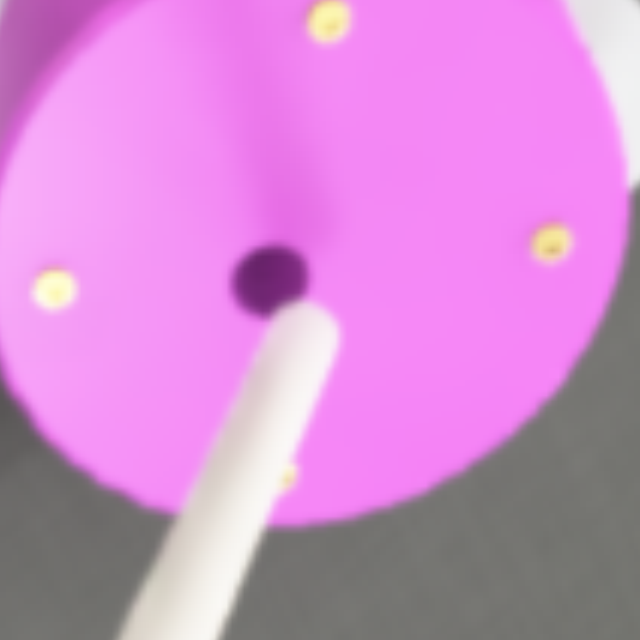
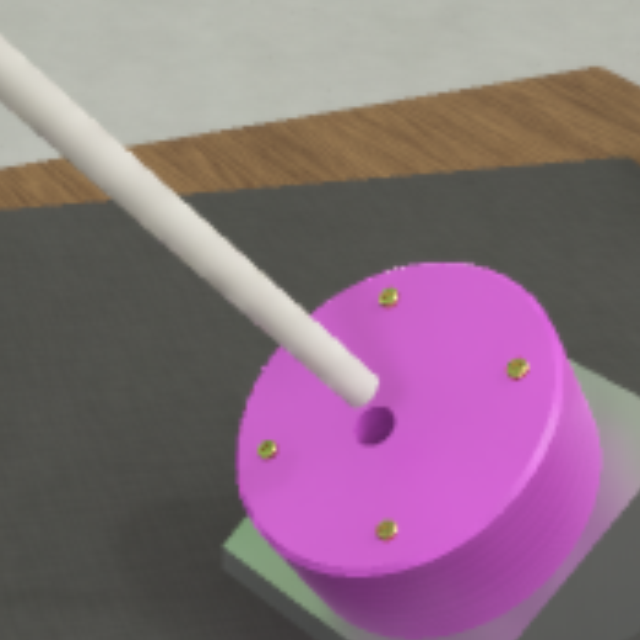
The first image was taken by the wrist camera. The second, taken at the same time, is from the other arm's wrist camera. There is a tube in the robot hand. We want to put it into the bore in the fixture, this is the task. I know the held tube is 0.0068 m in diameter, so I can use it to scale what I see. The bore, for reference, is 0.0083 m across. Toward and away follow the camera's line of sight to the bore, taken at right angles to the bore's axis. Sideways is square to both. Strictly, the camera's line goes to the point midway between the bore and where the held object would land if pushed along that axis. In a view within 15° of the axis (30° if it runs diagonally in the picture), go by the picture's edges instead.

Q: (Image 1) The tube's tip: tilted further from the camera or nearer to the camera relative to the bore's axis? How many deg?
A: Further, 12 degrees

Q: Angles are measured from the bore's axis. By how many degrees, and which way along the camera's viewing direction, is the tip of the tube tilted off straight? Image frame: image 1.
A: 12° away from the camera

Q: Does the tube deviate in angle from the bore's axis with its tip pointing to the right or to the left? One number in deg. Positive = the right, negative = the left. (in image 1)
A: +14

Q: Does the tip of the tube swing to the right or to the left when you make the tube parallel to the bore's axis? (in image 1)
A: Left
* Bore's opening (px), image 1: (269, 282)
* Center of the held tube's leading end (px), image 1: (303, 336)
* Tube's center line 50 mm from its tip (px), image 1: (196, 573)
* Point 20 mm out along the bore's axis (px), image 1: (292, 387)
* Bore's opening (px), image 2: (374, 426)
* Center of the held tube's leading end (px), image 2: (363, 391)
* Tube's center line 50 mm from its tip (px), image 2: (161, 211)
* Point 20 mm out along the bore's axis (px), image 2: (331, 364)
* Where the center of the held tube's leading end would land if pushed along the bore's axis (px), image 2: (385, 423)
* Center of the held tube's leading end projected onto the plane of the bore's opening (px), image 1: (290, 281)
